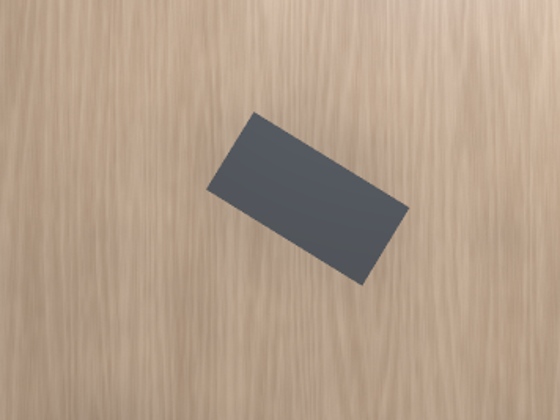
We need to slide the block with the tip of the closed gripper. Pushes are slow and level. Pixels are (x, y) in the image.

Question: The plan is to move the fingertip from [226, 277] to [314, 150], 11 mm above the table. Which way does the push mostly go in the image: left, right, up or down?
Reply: up

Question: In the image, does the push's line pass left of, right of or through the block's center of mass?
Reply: Left of it

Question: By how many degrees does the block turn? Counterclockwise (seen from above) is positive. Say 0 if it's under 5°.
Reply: -47
